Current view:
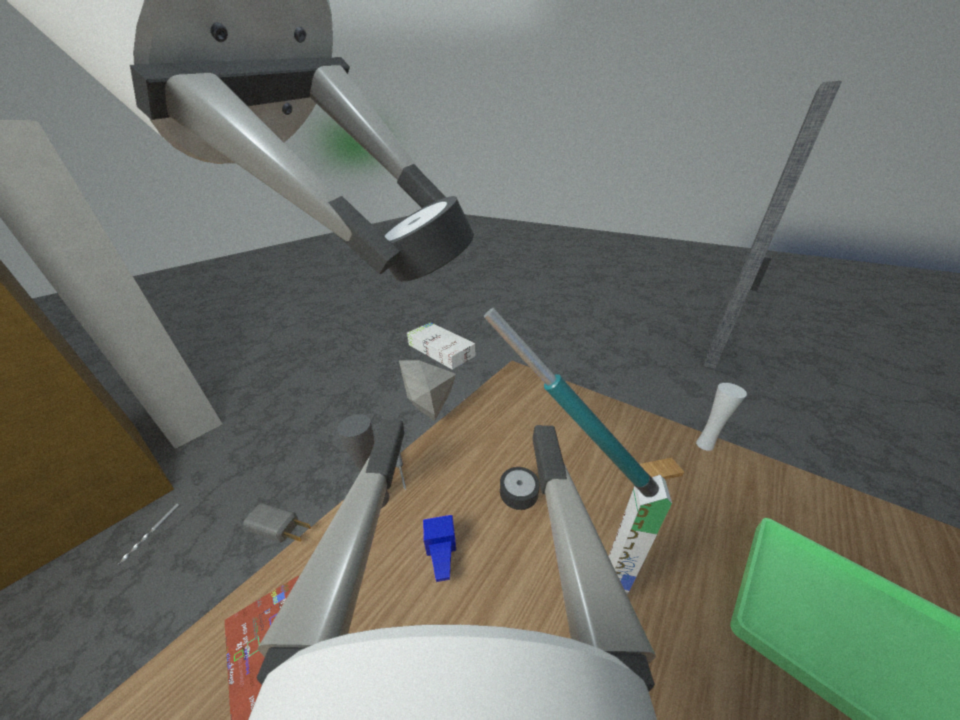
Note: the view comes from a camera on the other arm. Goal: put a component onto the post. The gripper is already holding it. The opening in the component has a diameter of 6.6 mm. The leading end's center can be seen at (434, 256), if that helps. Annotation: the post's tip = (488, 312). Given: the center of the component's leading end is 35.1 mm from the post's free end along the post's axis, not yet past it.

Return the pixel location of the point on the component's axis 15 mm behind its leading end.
(416, 224)
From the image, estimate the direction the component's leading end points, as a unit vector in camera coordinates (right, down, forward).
[0.43, 0.71, 0.56]
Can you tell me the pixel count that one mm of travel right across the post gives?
2.1
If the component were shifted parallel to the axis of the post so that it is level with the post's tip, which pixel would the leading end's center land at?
(486, 312)
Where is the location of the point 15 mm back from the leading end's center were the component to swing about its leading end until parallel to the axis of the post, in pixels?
(410, 229)
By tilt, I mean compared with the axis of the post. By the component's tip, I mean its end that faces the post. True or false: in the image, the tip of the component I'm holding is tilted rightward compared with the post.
False
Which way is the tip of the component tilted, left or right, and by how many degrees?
Left, 13 degrees
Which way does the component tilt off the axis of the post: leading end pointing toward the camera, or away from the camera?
Away
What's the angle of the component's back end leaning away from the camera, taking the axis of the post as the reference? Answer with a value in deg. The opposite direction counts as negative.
-17
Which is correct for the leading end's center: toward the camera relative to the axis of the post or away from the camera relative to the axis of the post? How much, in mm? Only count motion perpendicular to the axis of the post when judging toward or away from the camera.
Hard to tell from this view: probably between 0.0 mm and 10.0 mm away. I'd look again from closer, or from another side.
